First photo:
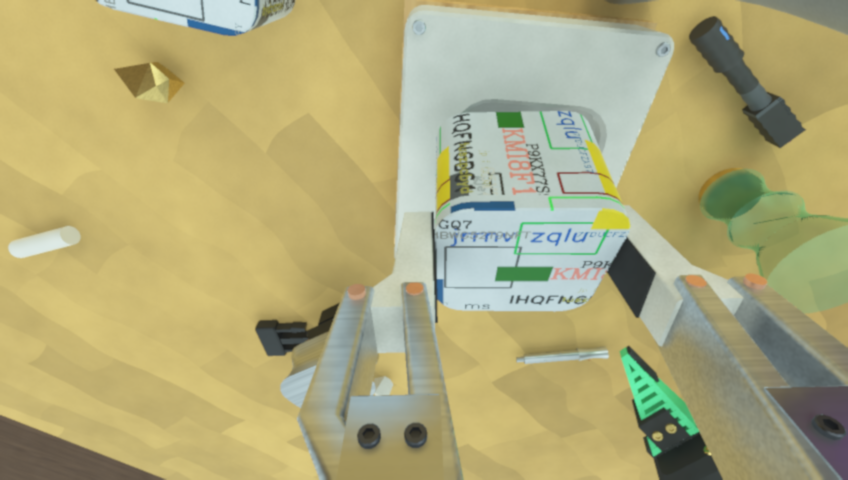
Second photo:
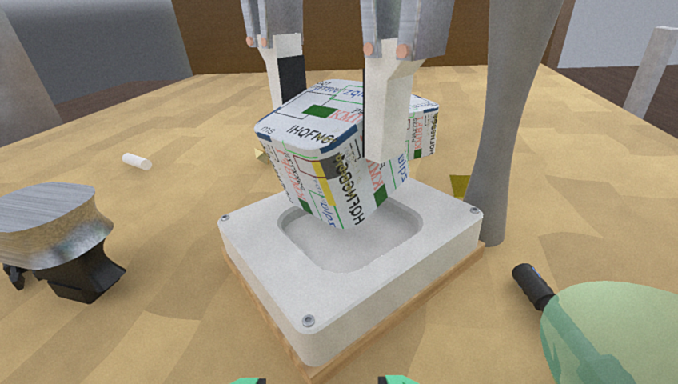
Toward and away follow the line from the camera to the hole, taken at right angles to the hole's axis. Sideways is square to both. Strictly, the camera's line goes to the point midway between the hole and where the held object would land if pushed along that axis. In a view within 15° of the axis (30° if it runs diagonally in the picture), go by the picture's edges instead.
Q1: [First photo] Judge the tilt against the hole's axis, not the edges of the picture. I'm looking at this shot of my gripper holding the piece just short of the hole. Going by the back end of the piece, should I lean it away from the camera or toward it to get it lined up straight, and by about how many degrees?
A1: Toward the camera, 12°
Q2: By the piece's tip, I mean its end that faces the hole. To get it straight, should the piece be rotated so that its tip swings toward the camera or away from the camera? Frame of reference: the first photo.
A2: Away from the camera
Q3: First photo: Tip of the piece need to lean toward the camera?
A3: No
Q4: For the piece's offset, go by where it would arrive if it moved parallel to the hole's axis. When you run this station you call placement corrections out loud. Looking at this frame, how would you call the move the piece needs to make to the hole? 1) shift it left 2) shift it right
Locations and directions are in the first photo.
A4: 2
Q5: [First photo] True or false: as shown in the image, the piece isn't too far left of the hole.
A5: False
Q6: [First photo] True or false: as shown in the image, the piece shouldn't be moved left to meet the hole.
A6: True
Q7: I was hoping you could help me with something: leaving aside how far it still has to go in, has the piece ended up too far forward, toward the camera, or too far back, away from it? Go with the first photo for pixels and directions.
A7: forward
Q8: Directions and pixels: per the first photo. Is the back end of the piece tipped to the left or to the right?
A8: left
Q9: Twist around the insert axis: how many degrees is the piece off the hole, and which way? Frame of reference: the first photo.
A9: 6°, counterclockwise
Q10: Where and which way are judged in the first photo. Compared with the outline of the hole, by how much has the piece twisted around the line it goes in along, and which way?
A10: Anticlockwise, 6°.
